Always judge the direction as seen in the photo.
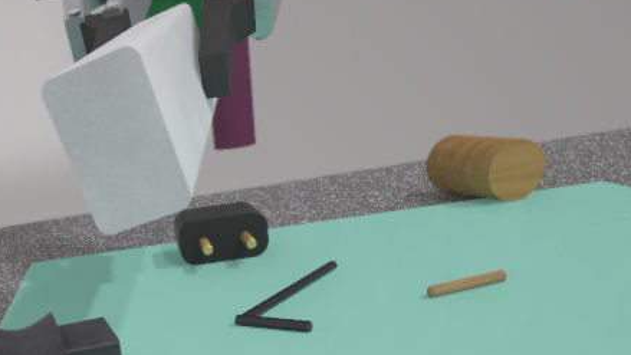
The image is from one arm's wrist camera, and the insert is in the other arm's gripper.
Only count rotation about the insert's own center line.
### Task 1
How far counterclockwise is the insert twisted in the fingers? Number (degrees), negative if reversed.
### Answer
+13
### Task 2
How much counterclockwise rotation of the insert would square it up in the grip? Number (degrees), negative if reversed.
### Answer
-13
